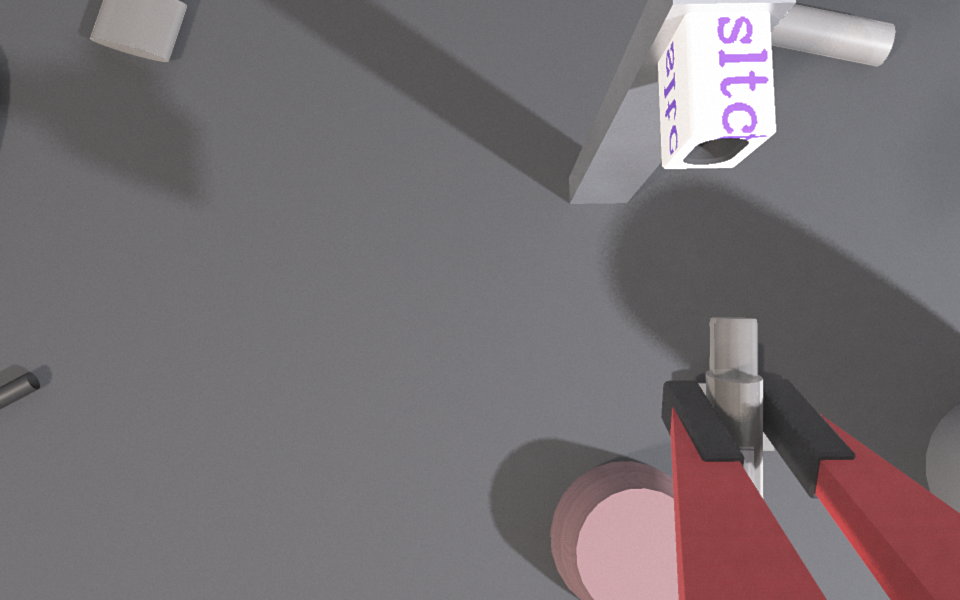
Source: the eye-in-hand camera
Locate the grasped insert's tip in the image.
(732, 318)

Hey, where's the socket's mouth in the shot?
(714, 152)

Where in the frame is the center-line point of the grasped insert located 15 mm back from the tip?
(733, 406)

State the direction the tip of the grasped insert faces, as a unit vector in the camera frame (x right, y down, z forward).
[0.00, -1.00, 0.01]

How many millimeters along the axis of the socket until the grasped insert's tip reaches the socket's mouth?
28.8 mm

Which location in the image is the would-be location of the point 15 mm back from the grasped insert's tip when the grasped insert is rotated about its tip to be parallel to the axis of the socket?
(737, 406)

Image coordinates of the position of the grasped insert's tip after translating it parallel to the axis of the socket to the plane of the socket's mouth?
(724, 153)

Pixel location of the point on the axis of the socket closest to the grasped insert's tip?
(722, 318)

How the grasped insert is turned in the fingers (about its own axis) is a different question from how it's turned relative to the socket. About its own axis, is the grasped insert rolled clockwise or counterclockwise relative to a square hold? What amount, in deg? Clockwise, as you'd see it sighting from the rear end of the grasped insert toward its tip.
counterclockwise, 11°

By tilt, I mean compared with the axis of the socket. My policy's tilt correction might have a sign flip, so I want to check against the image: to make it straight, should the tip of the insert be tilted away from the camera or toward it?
The tip should be tilted away from the camera.

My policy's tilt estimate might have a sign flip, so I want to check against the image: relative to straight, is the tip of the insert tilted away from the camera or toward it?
The tip is tilted toward the camera.

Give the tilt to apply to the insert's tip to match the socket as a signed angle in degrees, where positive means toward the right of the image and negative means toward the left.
-2°

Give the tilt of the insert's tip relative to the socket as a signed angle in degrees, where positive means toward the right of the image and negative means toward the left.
+2°

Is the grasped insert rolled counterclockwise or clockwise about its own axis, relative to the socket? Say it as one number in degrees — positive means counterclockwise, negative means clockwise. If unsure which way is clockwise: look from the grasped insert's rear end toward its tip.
11

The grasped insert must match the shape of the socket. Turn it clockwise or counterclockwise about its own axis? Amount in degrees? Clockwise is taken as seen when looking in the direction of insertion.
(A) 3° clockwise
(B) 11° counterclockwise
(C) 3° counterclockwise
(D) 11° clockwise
D

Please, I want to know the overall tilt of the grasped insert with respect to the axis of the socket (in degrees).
5°
